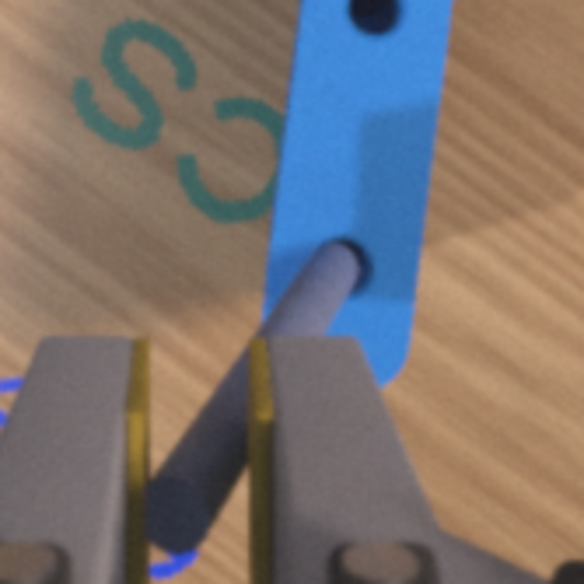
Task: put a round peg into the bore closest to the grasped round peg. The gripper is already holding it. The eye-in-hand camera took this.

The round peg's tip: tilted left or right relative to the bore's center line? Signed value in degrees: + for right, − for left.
+12
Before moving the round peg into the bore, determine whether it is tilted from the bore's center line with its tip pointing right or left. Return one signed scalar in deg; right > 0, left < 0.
+12
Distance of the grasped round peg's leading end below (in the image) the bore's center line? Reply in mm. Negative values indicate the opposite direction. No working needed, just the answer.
-0.5
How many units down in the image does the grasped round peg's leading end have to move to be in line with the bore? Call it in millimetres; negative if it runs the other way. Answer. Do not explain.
+0.5
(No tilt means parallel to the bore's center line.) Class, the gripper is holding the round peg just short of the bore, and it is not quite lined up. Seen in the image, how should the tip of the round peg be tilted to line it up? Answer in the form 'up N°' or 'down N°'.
down 3°
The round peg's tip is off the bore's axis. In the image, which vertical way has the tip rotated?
Up
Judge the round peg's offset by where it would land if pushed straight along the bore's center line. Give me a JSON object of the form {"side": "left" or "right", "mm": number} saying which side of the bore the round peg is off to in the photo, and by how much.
{"side": "left", "mm": 1.1}
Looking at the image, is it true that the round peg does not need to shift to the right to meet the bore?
No
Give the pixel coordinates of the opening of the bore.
x=341, y=268
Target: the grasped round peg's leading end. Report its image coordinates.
x=333, y=267
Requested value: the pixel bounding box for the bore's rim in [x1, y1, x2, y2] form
[314, 240, 368, 296]
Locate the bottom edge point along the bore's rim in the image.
x=341, y=296
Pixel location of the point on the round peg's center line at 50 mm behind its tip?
x=230, y=427
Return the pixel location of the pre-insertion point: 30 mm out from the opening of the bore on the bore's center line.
x=349, y=338
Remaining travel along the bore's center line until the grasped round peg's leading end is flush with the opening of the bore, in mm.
Unclear when looking along the axis: roughly 0 to 6 mm. A side view would settle it.
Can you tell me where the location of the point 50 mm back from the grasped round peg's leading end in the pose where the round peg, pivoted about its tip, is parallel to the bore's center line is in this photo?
x=345, y=403
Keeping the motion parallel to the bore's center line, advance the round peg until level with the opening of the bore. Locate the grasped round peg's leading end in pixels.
x=332, y=264
